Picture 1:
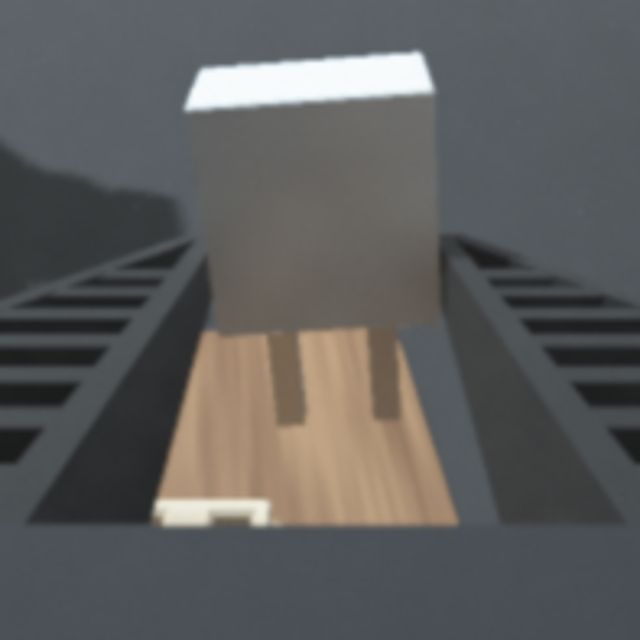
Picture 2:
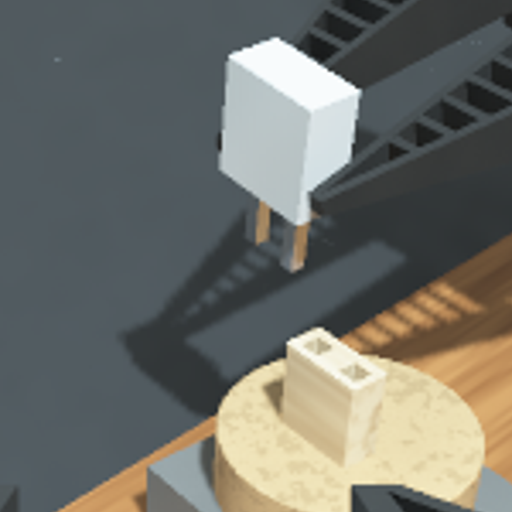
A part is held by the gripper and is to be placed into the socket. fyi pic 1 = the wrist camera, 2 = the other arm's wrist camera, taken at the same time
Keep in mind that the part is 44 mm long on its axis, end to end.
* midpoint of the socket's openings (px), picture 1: (186, 527)
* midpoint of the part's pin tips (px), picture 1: (339, 414)
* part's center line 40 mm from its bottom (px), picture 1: (313, 116)
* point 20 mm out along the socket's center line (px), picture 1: (174, 409)
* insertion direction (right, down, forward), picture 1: [0.00, 0.88, 0.47]
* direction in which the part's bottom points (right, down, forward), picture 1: [0.08, 0.90, 0.43]
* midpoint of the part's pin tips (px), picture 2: (273, 251)
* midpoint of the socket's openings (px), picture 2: (336, 356)
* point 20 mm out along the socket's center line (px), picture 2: (345, 279)
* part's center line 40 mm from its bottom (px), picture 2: (291, 90)
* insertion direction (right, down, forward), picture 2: [-0.03, 0.78, 0.63]
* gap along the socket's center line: 17.4 mm
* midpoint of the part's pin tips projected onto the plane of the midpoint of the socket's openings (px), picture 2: (268, 317)
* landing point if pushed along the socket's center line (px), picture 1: (338, 514)
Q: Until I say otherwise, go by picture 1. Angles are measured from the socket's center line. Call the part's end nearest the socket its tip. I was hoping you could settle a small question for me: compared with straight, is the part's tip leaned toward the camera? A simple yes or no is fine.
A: Yes
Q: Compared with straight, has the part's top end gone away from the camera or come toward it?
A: Away
